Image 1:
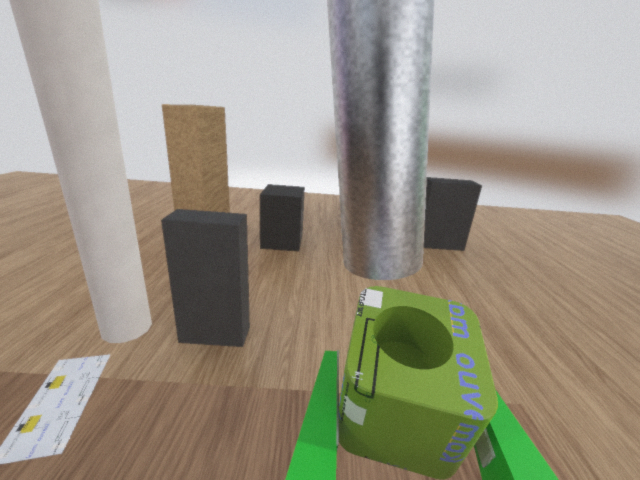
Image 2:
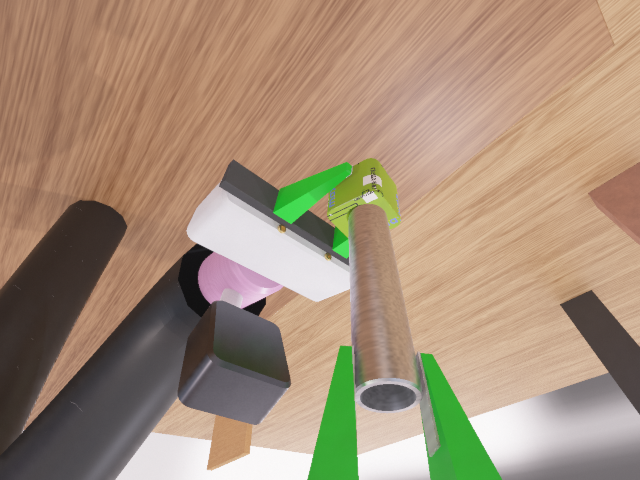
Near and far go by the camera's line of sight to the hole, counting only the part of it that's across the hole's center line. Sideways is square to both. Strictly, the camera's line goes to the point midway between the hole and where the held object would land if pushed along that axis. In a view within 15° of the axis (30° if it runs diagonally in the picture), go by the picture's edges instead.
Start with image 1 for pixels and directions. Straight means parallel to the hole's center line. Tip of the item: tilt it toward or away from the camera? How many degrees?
Away, 7.1°

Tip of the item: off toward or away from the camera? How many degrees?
Toward, 7.1°

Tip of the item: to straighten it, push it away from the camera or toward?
Away

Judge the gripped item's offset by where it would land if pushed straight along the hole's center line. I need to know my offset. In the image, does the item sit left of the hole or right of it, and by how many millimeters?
Left of it, 9.4 mm

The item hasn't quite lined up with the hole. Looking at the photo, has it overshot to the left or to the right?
It has overshot to the left.

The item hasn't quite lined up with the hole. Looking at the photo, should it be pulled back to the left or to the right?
It should be pulled back to the right.

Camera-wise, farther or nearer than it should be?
Farther

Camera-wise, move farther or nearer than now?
Nearer

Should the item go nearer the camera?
Yes

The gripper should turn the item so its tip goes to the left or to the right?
So the tip goes to the left.

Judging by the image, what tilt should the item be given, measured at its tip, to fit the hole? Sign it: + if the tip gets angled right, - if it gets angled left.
-11.2°
